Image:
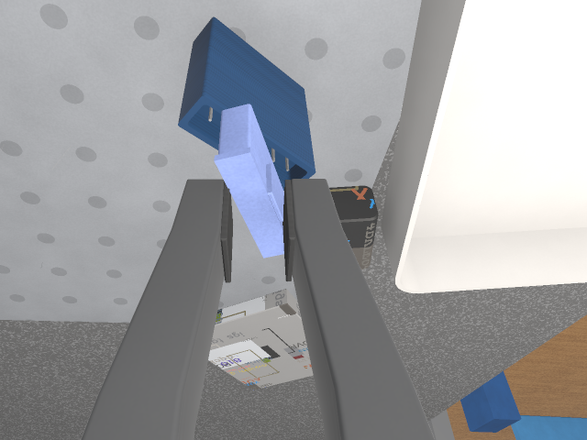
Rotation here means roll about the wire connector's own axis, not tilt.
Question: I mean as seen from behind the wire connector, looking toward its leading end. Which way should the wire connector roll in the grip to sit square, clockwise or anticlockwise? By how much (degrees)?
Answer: 17.1 deg clockwise
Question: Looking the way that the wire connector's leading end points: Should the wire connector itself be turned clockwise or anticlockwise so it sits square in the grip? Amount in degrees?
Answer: 17.1 deg clockwise
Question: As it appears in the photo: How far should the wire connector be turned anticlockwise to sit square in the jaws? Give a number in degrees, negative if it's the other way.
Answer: -17.1
